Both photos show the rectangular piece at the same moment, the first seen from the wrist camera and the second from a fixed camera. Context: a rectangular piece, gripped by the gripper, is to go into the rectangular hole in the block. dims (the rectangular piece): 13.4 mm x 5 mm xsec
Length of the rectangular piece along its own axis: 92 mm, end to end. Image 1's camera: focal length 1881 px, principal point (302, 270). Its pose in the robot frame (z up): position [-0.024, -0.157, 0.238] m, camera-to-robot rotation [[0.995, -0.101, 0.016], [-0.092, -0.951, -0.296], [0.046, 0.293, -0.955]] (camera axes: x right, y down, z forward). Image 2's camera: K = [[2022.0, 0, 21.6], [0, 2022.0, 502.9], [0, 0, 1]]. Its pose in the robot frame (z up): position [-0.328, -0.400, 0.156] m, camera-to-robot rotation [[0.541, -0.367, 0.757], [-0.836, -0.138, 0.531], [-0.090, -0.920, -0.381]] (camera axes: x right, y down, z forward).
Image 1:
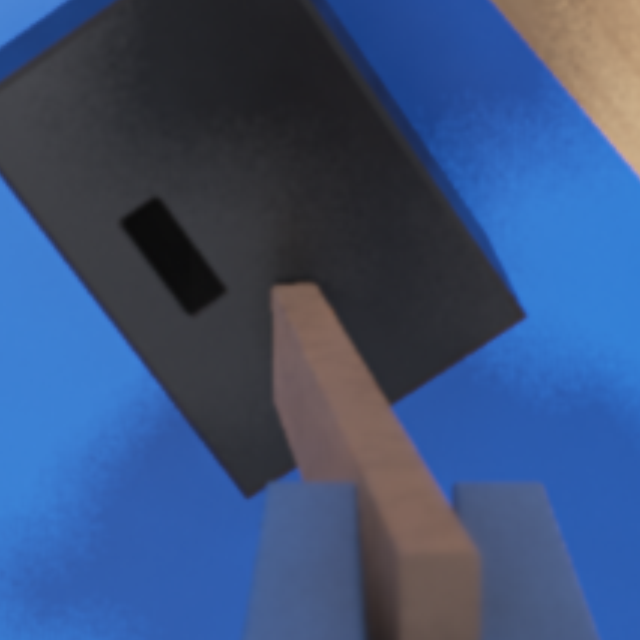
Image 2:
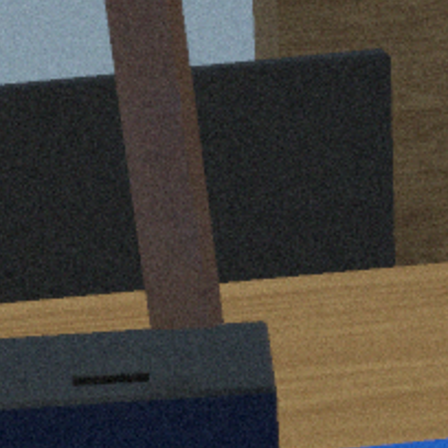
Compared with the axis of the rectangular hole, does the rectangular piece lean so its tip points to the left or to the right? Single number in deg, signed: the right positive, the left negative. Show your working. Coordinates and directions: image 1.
Tip at (295, 344)
50 mm back along its center line: (353, 469)
If it were straight, that would be at (320, 540)
The difference has a component of 34.5 px to the right
At about 11.88 px/mm, that's 34.5 / 11.88 = 2.9 mm
Its rear end leans asin(2.9 / 50) = 3° that way, so its tip points to the left
Answer: -3
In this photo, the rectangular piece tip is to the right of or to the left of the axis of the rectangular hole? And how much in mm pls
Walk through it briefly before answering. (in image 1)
Tip at (295, 344), rectangular hole at (173, 258)
Gap along the axis ≈ 6.9 mm
Pushed straight in, it lands at (293, 324)
Its miss has a component of 117.6 px to the right
Scale that way ≈ 8.89 px/mm
Offset = 117.6 / 8.89 = 13.2 mm
Answer: right, 13.2 mm
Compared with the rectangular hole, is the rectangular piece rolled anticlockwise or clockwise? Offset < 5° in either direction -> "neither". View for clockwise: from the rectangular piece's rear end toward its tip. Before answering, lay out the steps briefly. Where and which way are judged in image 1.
Across its tip, its midline runs from (273, 345) to (318, 343)
Matched to the rectangular hole, that would run from (277, 357) to (314, 331)
So it's rolled about 34° clockwise
Answer: clockwise
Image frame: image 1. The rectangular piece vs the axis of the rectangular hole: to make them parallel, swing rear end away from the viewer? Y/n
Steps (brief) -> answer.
If it were straight, the rectangular piece would be seen about 19° from end-on
It's seen about 13° from end-on
Its rear end leans 19 - 13 = 6° toward the viewer, so its tip points away from the viewer
Answer: yes
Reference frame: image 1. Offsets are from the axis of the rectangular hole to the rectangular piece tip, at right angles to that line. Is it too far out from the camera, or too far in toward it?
Too far out from the camera, 8.3 mm.
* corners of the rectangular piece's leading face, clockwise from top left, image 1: (272, 285), (317, 284), (318, 403), (274, 404)
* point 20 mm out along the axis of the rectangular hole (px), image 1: (169, 314)
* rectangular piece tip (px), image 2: (186, 325)
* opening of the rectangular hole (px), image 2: (110, 378)
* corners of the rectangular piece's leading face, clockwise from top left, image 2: (149, 328), (164, 322), (225, 322), (209, 328)
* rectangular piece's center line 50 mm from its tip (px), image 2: (149, 46)
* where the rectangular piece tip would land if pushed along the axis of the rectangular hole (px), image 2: (189, 361)
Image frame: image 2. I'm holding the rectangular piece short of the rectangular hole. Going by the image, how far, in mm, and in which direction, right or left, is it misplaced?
14.4 mm, right
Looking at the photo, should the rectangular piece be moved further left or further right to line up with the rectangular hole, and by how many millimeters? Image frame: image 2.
Further left, 14.4 mm
